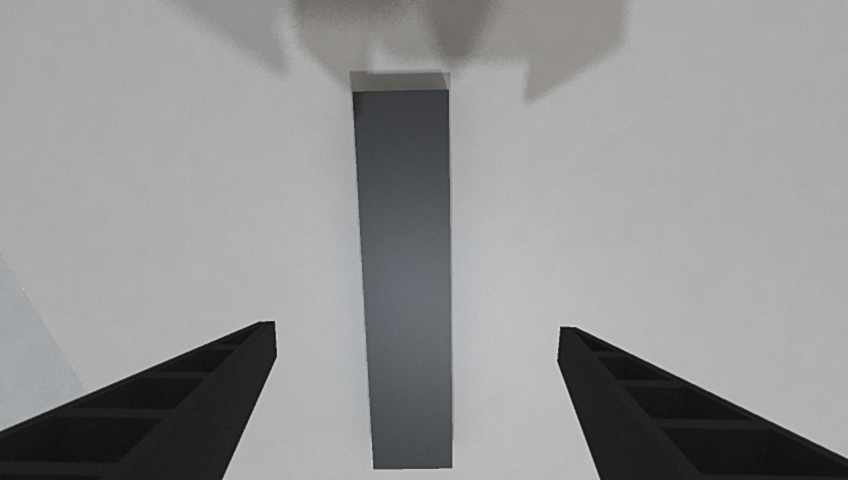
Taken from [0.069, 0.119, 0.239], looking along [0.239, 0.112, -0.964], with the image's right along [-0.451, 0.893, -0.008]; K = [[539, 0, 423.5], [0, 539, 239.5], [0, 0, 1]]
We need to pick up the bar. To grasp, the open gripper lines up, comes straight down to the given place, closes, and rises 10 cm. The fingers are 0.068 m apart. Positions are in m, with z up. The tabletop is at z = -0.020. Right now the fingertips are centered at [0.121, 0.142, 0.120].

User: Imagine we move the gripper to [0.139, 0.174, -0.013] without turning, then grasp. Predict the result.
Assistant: A finger hits the bar on the way in.

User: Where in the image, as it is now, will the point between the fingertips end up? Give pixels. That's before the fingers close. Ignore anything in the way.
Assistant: [462, 276]

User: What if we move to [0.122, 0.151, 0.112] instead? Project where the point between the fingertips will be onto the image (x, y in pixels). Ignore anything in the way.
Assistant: [447, 341]

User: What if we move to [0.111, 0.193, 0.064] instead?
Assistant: [562, 305]

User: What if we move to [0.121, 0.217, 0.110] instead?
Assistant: [661, 438]

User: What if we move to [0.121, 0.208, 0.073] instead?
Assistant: [592, 359]

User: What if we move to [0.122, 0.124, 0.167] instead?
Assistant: [302, 428]

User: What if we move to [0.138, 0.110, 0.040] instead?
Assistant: [326, 247]

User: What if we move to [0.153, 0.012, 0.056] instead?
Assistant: [38, 175]
